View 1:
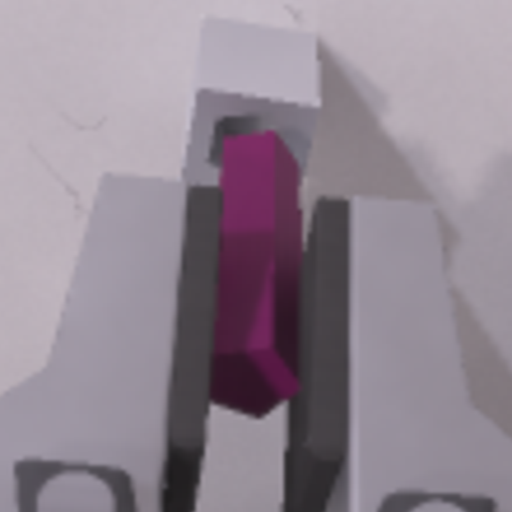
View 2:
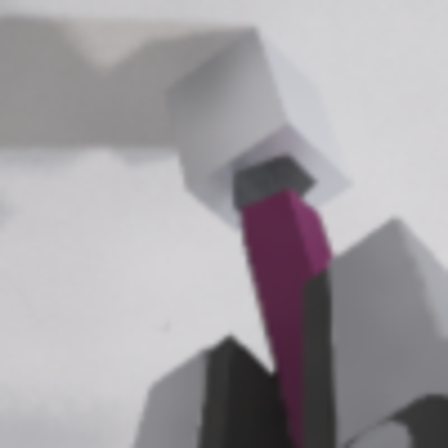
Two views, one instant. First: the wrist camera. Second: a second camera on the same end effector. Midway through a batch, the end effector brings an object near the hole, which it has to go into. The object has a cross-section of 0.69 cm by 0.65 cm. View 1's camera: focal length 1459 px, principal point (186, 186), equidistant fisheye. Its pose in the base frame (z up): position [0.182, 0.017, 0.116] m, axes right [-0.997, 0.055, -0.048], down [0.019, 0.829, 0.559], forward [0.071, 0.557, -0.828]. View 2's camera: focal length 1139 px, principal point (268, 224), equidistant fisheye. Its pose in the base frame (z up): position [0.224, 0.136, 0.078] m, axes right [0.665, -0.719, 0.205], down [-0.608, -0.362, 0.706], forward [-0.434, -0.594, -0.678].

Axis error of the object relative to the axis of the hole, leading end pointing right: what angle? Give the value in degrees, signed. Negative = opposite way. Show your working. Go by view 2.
Leading end at (276, 221)
10 mm back along its center line: (302, 313)
If it were straight, that would be at (304, 316)
The difference has a component of 1.5 px left
At about 13.49 px/mm, that's 1.5 / 13.49 = 0.1 mm
Its tail end leans asin(0.1 / 10) = 1° that way, so its leading end points right
=> 1

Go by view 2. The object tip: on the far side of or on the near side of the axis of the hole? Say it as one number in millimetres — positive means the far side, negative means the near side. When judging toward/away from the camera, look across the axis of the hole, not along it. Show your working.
View 2: leading end at (276, 221), hole at (271, 188)
View 1: leading end at (257, 163), hole at (248, 147)
Let g be the gap along the axis, d the offset away from view 2's camera, and s the offset to the right in view 2
s ≈ -0.4 mm
In view 2 it looks 2.7 mm out along the axis: 0.72 g + 0.7 d = 2.7
In view 1 it looks 1.3 mm out along the axis: 0.54 g - 0.71 d - 0.45 s = 1.3
Solving: g = 3.0 mm, d = 0.7 mm
=> 0.7
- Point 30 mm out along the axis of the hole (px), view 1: (242, 388)
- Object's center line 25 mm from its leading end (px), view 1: (250, 374)
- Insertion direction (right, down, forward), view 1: [0.05, -0.56, 0.83]
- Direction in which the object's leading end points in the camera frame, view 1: [0.06, -0.59, 0.81]
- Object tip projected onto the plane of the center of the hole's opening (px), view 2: (268, 195)
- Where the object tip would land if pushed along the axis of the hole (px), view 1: (257, 143)
